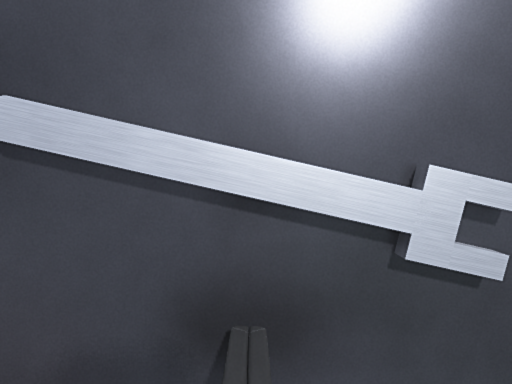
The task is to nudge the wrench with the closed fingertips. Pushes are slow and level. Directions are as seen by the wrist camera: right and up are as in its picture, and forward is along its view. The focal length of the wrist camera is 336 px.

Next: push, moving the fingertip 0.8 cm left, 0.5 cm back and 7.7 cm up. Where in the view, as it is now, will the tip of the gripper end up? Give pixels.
[224, 113]

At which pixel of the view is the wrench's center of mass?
[280, 181]

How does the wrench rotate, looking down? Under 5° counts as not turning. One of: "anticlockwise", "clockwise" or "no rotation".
clockwise

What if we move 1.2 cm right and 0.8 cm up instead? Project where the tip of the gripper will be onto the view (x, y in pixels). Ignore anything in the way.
[281, 308]

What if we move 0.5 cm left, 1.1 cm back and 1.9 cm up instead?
[233, 289]

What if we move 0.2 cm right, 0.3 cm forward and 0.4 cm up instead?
[255, 318]

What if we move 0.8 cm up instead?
[248, 309]
